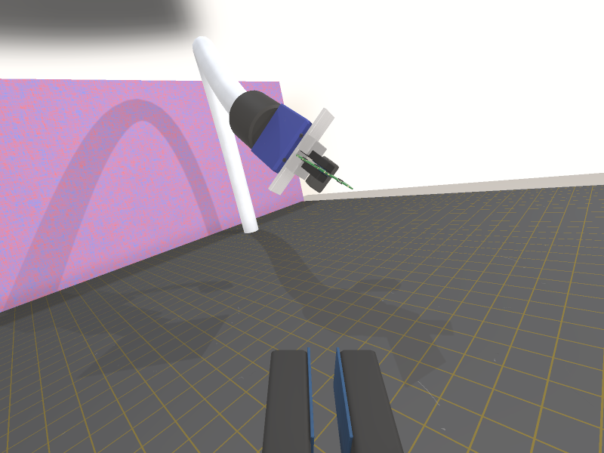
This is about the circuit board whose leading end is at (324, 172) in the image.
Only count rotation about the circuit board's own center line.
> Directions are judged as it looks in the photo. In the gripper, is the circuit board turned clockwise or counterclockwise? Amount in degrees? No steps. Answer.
counterclockwise, 5 degrees
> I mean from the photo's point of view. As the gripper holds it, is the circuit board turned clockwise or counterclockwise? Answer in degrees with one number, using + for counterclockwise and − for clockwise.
5
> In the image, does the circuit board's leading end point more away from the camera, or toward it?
toward
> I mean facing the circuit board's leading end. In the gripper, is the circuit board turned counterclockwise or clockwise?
counterclockwise
